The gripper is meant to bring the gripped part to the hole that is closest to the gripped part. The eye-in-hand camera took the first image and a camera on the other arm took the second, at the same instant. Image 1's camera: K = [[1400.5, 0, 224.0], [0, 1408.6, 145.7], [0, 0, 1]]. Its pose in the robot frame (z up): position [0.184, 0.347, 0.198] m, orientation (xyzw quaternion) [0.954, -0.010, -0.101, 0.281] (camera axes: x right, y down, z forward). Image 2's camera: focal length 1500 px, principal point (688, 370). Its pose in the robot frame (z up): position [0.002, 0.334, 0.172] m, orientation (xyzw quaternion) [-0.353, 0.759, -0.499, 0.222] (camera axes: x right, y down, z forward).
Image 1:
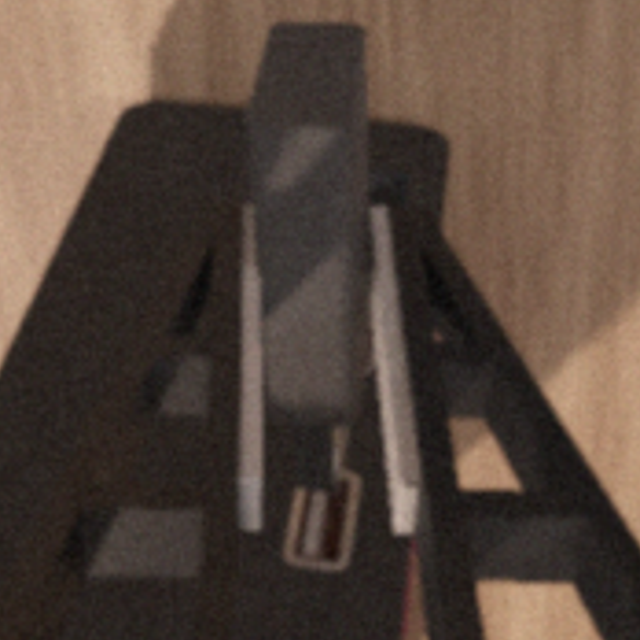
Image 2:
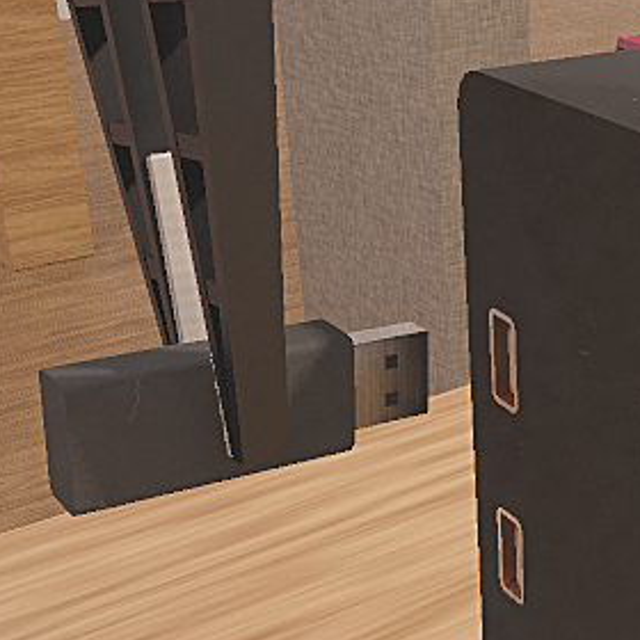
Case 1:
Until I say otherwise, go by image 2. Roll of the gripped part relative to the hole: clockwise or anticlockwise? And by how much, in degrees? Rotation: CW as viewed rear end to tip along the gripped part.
0.7° anticlockwise
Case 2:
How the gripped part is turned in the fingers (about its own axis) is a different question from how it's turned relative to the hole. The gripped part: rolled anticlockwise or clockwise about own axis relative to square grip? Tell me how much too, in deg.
8.8° clockwise
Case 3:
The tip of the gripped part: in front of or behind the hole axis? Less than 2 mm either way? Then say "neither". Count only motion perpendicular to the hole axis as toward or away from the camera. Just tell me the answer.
neither
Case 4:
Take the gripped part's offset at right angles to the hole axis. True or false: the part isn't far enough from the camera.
True
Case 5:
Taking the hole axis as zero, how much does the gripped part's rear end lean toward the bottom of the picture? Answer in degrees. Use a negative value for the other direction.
-2.2
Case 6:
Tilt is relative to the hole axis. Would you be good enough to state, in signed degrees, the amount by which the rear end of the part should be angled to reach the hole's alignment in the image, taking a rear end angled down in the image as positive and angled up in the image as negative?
+2.2°
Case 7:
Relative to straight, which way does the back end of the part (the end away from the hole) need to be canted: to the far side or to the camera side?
Far side
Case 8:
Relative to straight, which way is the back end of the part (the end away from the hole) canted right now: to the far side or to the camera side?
Camera side
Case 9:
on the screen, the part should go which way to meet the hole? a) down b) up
a
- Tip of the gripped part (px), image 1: (324, 448)
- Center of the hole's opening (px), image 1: (323, 517)
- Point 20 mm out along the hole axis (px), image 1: (329, 384)
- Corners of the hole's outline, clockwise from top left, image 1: (307, 472), (352, 478), (339, 565), (291, 558)
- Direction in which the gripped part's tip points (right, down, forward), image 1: [0.07, 0.80, 0.59]
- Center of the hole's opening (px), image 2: (503, 360)
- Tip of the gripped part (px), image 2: (420, 367)
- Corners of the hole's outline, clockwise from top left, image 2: (492, 312), (511, 324), (514, 408), (495, 395)
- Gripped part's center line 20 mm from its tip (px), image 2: (282, 396)
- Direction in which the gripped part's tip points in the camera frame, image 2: [0.77, -0.18, 0.62]
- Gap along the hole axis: 12.8 mm
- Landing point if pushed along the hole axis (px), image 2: (503, 346)
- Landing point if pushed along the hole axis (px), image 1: (320, 532)
